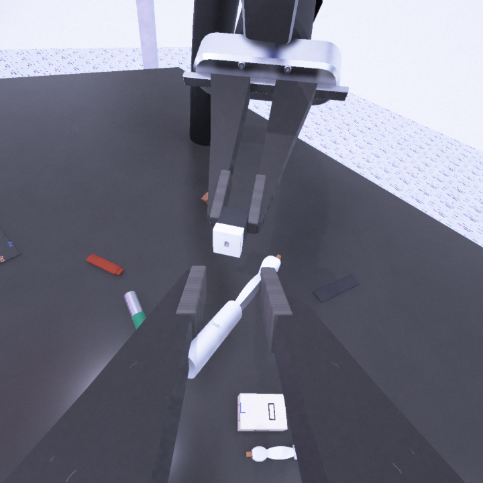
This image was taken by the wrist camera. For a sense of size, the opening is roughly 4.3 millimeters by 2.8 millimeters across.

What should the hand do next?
Tilt the held piece's rear end 19° right and 10° away from the camera, pivoting on its tip. Twist it 5° counterclockwise, as seen from its rear end. Move the held piece 29.2 mm left and 5.3 mm away from the camera. Then push it straight in.
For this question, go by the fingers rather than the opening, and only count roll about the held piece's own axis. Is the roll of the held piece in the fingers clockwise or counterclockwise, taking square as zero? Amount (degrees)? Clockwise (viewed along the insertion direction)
Unclear from this view: probably between 34° clockwise and 15° counterclockwise. I'd look again from closer, or from another side.
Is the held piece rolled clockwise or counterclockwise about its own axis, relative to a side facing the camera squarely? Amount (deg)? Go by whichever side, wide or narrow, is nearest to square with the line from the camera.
Hard to tell from this view: probably between 2° counterclockwise and 50° counterclockwise. A closer look or another angle would help.
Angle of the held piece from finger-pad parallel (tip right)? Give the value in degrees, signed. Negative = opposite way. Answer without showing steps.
32
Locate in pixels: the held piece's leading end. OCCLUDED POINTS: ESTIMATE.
(278, 257)
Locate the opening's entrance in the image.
(226, 244)
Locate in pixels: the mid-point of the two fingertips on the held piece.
(233, 282)
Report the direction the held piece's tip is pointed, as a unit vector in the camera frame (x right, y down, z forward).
[0.49, -0.39, 0.78]
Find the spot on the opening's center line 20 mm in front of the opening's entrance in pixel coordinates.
(216, 270)
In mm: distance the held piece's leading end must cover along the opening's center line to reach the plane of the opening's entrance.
4.6 mm
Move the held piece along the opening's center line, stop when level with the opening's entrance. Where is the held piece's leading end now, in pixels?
(279, 251)
